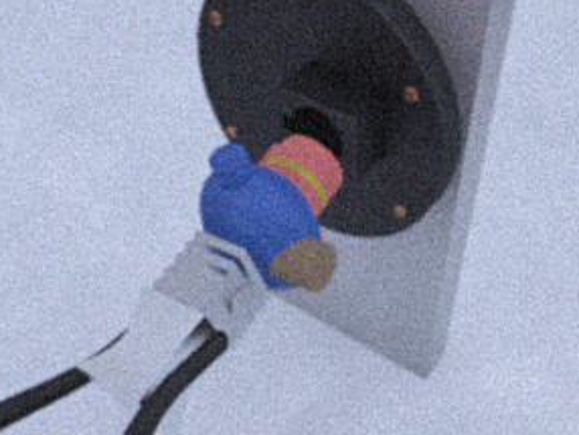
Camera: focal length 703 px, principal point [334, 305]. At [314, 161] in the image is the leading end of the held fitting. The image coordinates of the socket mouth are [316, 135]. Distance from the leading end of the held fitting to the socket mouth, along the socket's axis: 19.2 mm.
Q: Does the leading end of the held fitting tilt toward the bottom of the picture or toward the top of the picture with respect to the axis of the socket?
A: up
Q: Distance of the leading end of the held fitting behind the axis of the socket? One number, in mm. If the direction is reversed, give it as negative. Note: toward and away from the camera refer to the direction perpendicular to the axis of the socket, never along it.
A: -15.4
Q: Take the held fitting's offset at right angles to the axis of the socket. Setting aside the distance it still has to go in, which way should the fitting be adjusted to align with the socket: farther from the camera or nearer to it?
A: Farther
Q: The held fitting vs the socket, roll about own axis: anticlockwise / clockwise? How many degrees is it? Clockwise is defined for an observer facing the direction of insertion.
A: 7° anticlockwise
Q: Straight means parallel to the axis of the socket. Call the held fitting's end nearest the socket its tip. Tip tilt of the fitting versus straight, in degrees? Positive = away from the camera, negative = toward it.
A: -8°
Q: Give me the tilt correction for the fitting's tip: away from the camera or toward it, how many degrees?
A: Away from the camera, 8°
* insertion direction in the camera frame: [0.58, -0.63, 0.51]
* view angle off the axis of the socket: 51°
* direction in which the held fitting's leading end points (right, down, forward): [0.53, -0.78, 0.35]
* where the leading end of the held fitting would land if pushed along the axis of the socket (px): [350, 128]
